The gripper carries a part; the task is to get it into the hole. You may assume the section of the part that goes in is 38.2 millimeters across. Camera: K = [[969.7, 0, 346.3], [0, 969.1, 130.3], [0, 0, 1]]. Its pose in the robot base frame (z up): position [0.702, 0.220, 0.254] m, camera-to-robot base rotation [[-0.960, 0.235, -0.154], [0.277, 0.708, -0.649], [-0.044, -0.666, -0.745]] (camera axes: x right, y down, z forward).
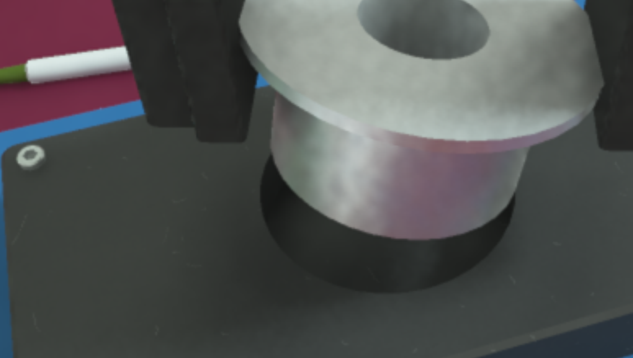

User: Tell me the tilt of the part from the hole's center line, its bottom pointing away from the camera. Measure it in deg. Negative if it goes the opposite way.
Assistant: -10
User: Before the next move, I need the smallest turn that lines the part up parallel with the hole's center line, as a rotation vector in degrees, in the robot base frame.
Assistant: [-6, 13, 0]
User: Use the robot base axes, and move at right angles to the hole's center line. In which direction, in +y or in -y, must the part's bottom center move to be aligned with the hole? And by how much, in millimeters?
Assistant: 2 mm -y
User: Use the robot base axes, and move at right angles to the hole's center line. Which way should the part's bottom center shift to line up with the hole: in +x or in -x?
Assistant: +x
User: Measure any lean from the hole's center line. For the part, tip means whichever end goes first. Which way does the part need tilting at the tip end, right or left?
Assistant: Right
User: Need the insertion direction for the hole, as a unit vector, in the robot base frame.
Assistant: [0.00, 0.00, -1.00]
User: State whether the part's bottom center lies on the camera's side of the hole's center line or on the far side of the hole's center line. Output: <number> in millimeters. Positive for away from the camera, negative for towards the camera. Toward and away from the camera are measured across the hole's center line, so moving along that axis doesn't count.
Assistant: -2
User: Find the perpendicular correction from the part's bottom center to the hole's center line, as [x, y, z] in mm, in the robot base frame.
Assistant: [0.8, -2.1, 0.0]
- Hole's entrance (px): (386,184)
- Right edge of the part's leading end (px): (516,164)
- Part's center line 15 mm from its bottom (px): (412,70)
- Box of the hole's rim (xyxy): [260, 93, 515, 293]
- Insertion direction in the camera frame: [0.04, 0.67, 0.75]
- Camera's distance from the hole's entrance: 15.8 cm
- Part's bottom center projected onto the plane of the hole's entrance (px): (395,192)
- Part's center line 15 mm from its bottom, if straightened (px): (394,81)
